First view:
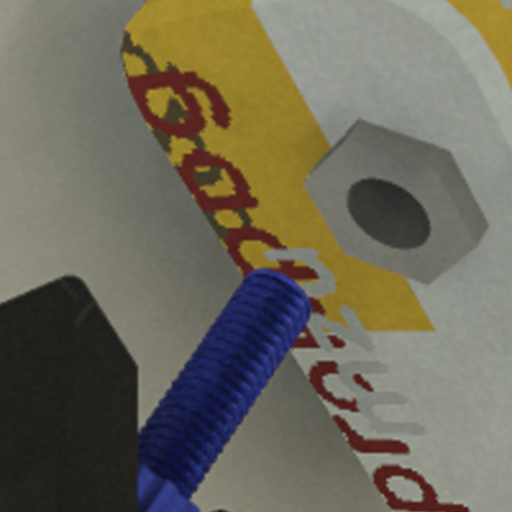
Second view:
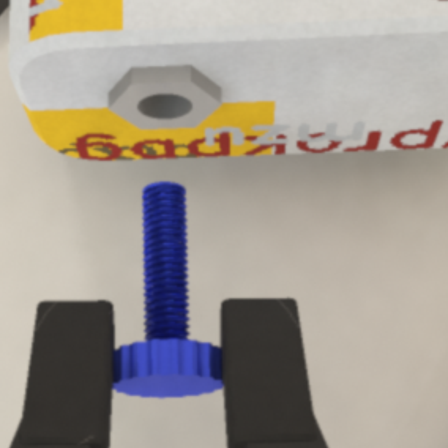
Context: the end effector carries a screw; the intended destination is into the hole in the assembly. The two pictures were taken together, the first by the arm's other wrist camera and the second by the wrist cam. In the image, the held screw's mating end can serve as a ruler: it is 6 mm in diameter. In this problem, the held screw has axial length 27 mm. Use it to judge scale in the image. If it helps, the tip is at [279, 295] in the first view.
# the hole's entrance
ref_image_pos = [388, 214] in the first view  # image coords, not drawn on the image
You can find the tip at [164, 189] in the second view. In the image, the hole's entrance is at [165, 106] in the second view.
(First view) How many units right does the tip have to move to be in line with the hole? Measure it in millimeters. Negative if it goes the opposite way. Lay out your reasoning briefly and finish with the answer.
Tip at [279, 295], hole at [388, 214]
Gap along the axis ≈ 9.4 mm
Pushed straight in, it lands at [336, 212]
Its miss has a component of 44.2 px left
Scale that way ≈ 12.9 px/mm
Offset = 44.2 / 12.9 = 3.4 mm
=> 3.4

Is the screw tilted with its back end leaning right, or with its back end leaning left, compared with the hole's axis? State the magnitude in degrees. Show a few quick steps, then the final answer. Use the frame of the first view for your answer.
Tip at [279, 295]
20 mm back along its center line: [148, 489]
If it were straight, that would be at [147, 488]
The difference has a component of 1.8 px right
At about 13.98 px/mm, that's 1.8 / 13.98 = 0.1 mm
Its back end leans asin(0.1 / 20) = 0° that way
=> 0°

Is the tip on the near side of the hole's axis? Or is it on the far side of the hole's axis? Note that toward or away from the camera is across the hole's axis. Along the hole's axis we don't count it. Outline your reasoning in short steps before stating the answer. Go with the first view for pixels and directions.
The first view: tip at [279, 295], hole at [388, 214]
The second view: tip at [164, 189], hole at [165, 106]
Let g be the gap along the axis, d the offset away from the first view's camera, and s the offset to the right in the first view
s ≈ -3.4 mm
In the first view it looks 9.5 mm out along the axis: 0.79 g + 0.61 d + 0.01 s = 9.5
In the second view it looks -0.3 mm across the axis (right is positive): 0.67 d + 0.74 s = -0.3
Solving: g = 9.5 mm, d = 3.3 mm
=> far side
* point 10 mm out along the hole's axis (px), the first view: [328, 304]
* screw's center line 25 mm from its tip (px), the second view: [167, 374]
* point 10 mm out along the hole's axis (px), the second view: [165, 178]
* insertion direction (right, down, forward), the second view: [-0.01, -0.97, 0.23]
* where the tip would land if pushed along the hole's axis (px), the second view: [163, 123]
